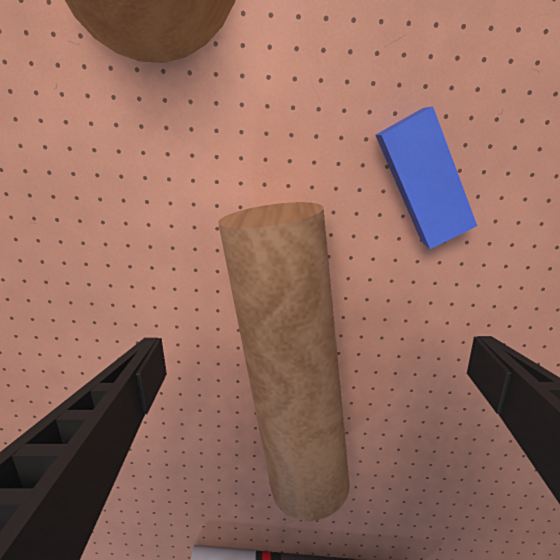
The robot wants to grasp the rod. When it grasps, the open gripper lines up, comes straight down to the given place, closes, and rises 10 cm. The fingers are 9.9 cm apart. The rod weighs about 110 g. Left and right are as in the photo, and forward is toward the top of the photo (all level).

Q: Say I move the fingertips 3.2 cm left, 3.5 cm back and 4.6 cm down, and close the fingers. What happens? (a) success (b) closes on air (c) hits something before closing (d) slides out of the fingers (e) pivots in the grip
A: a

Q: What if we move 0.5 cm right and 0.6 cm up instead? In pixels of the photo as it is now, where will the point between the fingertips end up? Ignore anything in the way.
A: [332, 366]

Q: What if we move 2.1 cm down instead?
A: [311, 324]

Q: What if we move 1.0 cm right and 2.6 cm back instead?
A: [342, 419]

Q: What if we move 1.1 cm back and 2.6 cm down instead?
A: [310, 342]
